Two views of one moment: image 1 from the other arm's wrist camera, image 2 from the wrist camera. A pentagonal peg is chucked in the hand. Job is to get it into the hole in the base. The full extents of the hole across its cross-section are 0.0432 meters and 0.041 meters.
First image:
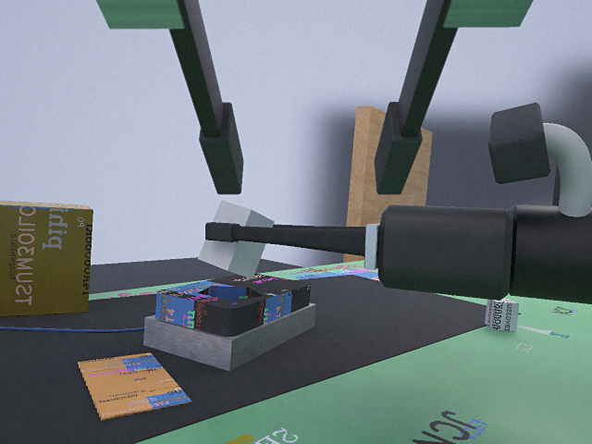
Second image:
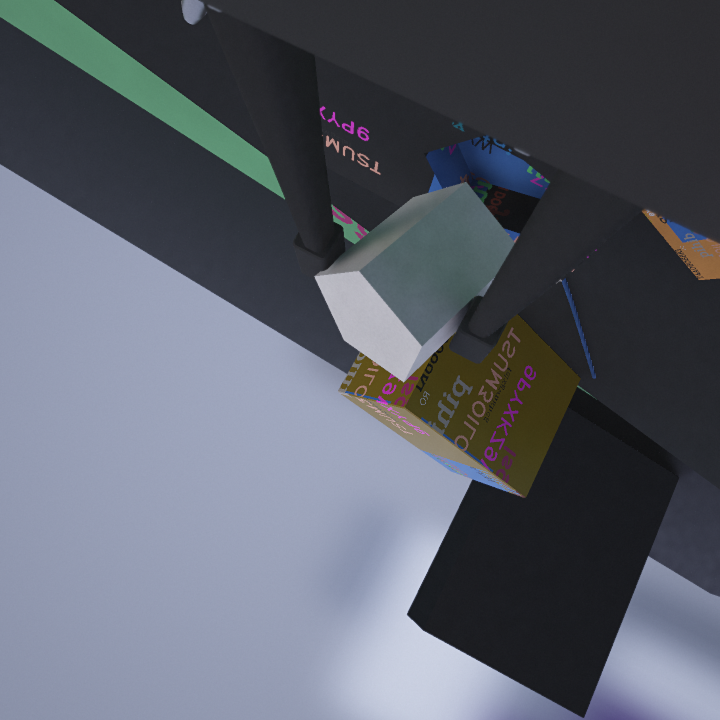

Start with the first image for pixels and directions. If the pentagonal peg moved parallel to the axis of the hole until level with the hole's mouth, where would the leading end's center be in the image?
(223, 290)

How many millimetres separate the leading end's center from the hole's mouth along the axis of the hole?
15 mm

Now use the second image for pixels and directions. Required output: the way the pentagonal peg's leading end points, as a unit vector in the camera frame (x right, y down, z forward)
[0.69, -0.63, 0.36]

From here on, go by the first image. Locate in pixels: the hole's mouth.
(230, 292)

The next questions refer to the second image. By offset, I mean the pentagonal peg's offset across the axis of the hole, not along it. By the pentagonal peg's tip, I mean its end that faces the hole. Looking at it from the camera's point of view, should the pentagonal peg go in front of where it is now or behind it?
front

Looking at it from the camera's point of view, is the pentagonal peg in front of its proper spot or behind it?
behind

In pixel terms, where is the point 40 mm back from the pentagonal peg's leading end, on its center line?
(373, 319)

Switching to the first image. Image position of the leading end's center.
(224, 268)

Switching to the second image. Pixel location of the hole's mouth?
(491, 188)

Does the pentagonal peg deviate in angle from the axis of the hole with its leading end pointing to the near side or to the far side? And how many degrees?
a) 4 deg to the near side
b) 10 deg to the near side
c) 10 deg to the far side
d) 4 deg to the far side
c

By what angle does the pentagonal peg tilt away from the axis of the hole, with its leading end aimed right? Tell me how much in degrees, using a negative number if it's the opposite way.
+16

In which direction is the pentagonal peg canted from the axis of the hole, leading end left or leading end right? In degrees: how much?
Right, 16 deg

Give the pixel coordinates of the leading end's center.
(463, 239)

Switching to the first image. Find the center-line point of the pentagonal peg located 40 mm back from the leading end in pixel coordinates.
(245, 214)

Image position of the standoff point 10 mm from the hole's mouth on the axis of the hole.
(231, 277)

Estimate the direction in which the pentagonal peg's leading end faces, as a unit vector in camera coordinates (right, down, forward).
[-0.35, 0.93, -0.12]

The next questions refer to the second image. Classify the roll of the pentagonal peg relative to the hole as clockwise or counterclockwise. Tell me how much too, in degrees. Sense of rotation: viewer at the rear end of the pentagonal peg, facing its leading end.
Counterclockwise, 4 deg

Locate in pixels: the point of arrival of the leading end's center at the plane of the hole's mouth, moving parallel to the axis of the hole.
(485, 199)

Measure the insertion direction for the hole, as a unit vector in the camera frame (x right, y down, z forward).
[0.48, -0.85, 0.23]

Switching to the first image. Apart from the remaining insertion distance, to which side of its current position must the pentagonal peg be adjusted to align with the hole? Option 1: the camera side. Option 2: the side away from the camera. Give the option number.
1

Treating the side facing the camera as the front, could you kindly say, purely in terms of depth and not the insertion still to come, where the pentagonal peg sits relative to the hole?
Behind it
